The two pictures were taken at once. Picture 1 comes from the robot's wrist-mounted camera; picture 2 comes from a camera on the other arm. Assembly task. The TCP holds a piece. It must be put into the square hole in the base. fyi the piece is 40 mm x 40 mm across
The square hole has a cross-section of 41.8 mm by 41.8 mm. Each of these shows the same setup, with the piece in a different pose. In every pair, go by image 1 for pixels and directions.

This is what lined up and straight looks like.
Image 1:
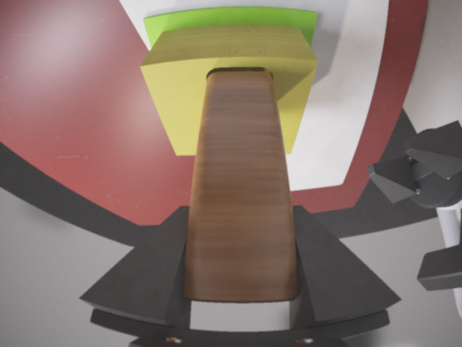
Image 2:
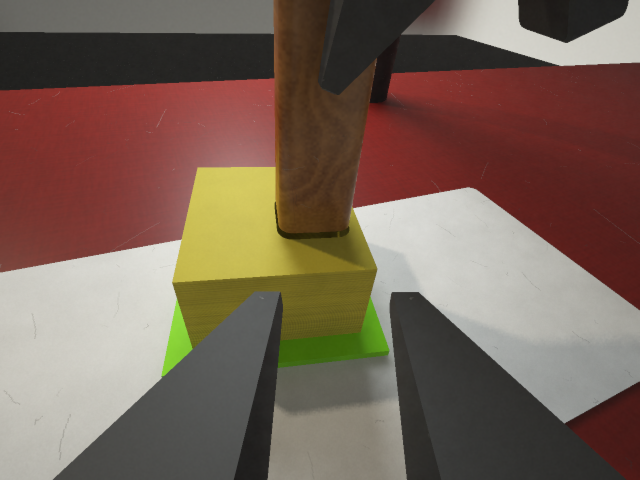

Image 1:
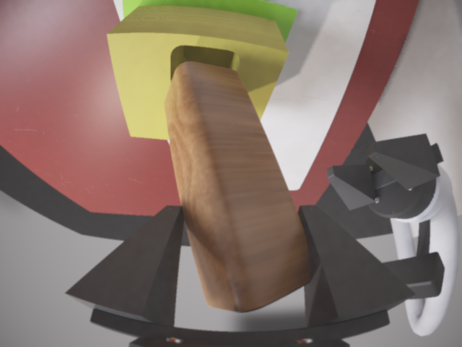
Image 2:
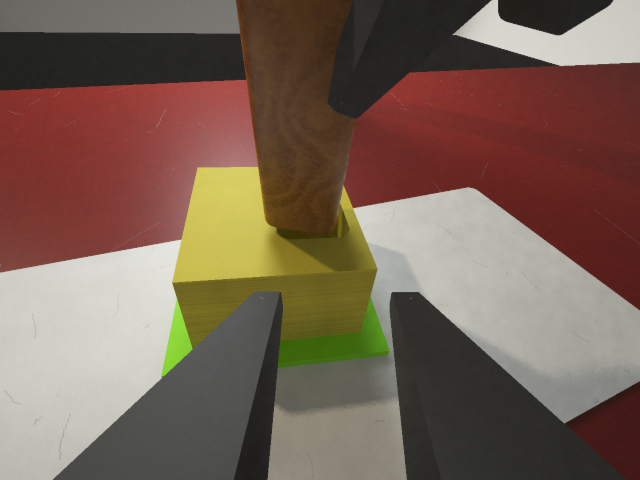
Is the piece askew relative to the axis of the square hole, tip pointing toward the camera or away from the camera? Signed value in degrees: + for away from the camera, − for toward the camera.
-2
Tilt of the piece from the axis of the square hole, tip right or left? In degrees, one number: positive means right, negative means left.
-18
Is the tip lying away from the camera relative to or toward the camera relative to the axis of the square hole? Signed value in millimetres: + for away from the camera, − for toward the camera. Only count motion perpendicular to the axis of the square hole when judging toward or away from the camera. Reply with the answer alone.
4.4
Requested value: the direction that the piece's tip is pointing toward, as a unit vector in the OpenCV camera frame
[-0.27, -0.89, 0.37]

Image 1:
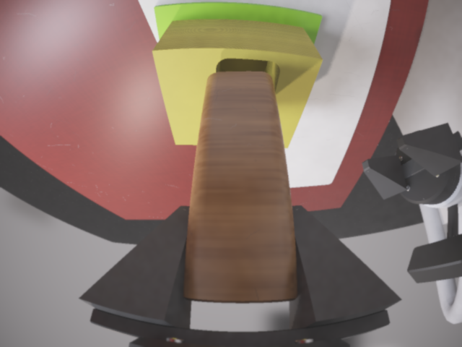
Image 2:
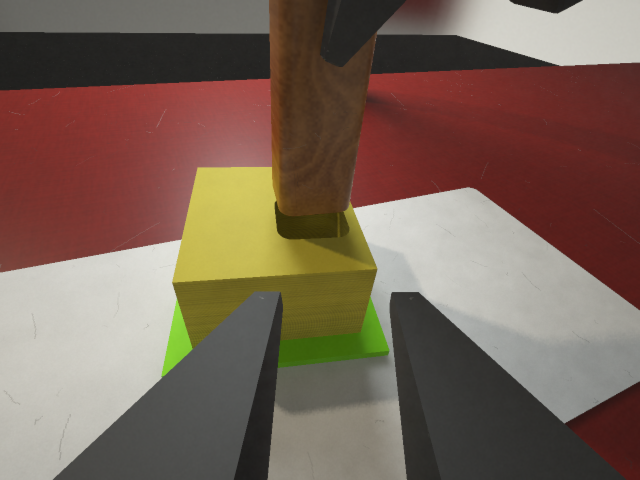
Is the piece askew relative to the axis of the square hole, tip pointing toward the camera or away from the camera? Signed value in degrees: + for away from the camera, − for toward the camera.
0
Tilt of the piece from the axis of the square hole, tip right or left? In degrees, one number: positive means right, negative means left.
0
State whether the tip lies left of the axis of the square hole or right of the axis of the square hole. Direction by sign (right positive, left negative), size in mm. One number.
-4.7
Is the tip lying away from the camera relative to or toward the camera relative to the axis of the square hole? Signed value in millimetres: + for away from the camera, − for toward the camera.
0.3
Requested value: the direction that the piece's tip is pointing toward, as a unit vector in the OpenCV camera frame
[0.02, -0.87, 0.49]

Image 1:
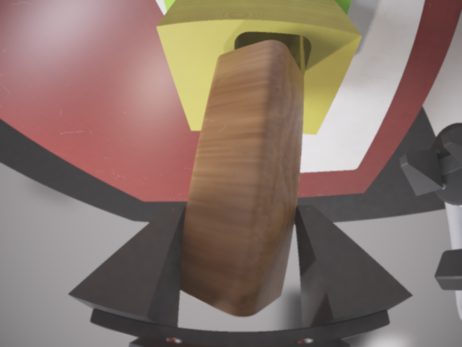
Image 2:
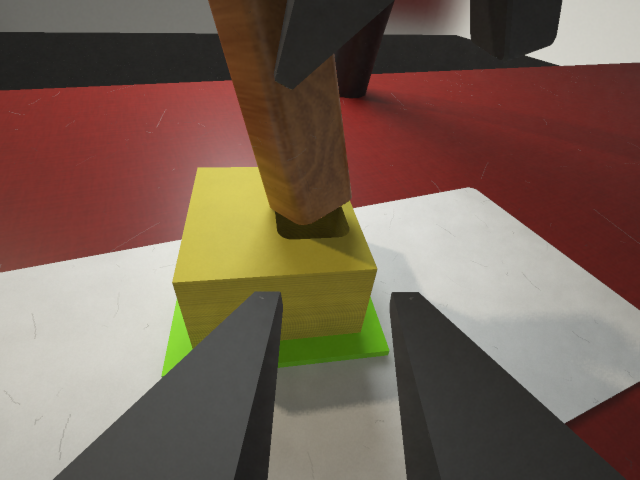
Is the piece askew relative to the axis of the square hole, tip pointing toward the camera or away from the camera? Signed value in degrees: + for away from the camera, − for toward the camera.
-12
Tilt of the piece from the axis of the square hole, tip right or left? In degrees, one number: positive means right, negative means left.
8
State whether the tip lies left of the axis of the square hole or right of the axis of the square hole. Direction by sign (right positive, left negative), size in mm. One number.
-5.6
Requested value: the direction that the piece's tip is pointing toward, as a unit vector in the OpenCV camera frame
[0.15, -0.97, 0.17]
